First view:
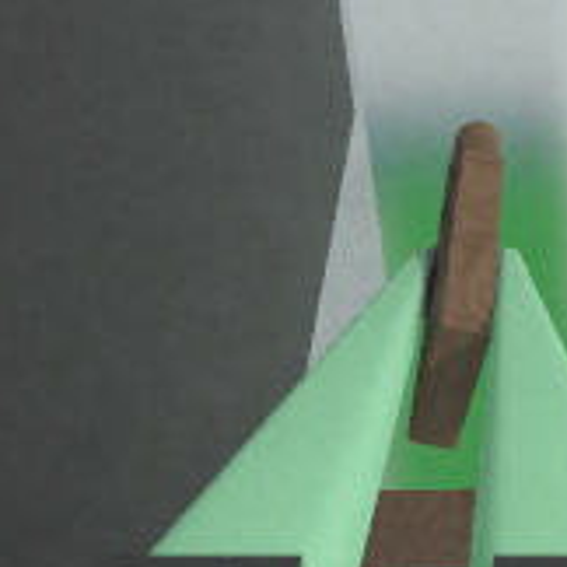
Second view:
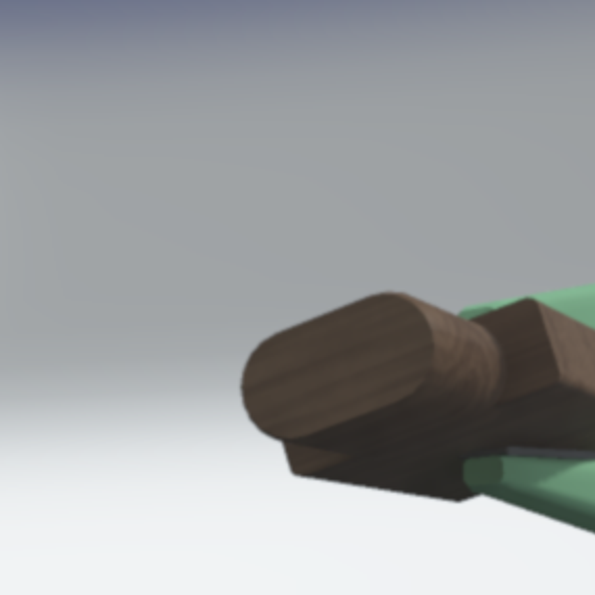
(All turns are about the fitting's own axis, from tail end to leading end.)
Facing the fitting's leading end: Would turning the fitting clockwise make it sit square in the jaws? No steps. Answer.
yes
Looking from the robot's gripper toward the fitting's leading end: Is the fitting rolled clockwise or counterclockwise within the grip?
clockwise
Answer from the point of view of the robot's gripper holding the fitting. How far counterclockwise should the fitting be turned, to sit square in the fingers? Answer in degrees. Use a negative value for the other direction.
+15
